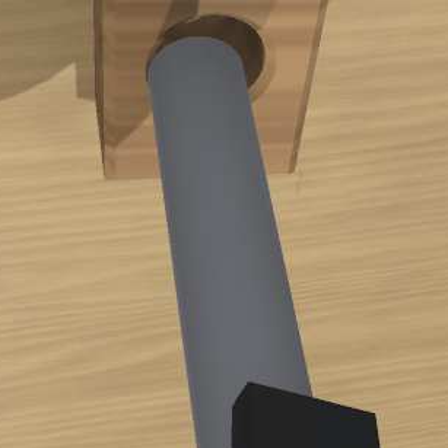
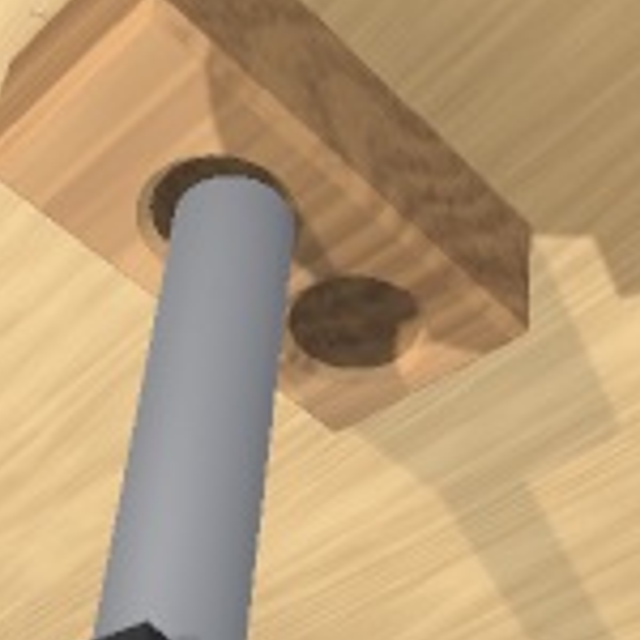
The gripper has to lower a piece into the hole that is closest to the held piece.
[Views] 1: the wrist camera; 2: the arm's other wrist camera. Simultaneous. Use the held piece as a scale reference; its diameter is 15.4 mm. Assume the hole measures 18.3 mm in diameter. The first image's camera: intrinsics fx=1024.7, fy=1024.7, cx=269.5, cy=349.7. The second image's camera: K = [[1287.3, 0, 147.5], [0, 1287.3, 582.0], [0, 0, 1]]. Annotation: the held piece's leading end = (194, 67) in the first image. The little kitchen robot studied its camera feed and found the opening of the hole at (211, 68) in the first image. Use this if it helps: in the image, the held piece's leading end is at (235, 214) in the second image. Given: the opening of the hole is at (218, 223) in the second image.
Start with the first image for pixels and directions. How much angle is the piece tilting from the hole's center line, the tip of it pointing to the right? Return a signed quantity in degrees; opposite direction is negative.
1.0

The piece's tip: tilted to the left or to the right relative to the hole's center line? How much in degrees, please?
1.0 deg right

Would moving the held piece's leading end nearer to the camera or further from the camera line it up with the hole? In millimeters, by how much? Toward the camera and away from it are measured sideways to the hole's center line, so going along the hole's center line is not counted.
1.1 mm further

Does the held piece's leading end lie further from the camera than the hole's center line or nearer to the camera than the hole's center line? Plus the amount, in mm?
1.1 mm nearer
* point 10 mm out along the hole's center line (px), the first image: (220, 110)
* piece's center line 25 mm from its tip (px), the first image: (213, 179)
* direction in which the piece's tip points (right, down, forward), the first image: [-0.15, -0.82, 0.56]
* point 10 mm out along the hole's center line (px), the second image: (207, 278)
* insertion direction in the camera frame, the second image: [0.16, -0.83, 0.53]
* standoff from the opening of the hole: 0.3 mm
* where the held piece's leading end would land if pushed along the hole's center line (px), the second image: (236, 213)
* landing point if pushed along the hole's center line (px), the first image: (194, 66)
